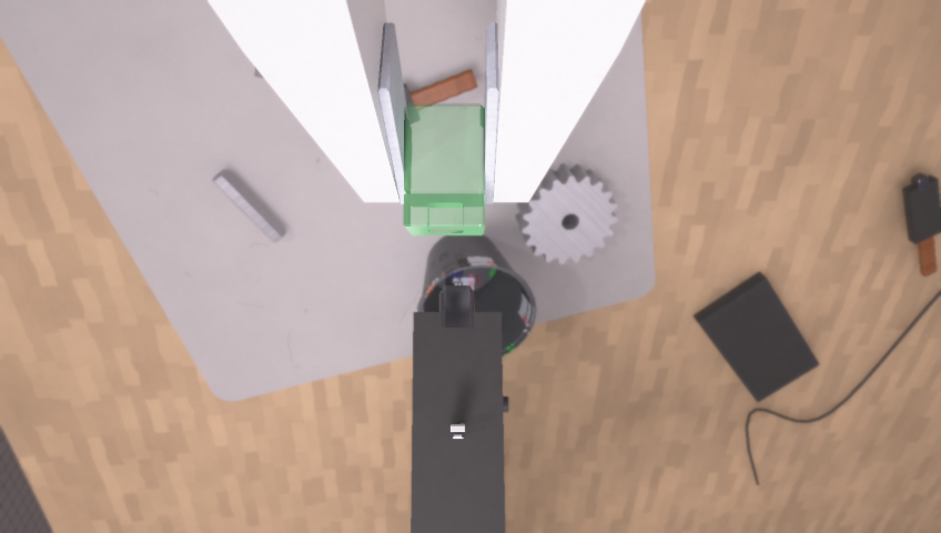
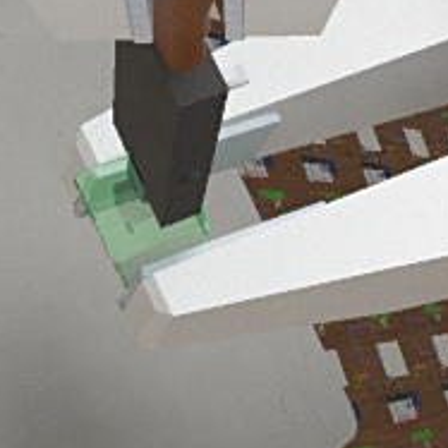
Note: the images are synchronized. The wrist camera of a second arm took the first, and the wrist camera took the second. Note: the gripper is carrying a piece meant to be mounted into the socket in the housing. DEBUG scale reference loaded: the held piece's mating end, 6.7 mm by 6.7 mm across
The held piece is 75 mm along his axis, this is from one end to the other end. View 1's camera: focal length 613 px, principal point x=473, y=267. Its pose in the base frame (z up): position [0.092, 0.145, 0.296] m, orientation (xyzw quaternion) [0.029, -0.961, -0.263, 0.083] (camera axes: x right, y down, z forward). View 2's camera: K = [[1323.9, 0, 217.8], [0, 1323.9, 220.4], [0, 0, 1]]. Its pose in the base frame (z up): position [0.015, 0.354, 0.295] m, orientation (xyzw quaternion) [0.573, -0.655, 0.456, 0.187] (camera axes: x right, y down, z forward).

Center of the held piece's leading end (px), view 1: x=457, y=287
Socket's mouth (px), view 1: x=445, y=231
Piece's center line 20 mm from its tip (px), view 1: x=457, y=391
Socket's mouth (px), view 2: x=139, y=197
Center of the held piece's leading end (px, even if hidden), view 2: x=154, y=181
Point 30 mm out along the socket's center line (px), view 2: x=115, y=128
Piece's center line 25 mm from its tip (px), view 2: x=163, y=108
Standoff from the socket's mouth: 11.5 mm
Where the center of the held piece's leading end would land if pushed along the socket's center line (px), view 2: x=161, y=204
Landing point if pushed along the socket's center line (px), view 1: x=457, y=229
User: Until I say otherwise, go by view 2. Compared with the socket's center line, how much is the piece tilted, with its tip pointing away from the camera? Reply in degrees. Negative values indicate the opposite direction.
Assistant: -1
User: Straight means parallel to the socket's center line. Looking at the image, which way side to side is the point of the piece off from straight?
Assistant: Left
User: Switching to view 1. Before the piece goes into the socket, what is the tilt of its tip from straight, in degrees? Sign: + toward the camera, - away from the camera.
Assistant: -8°
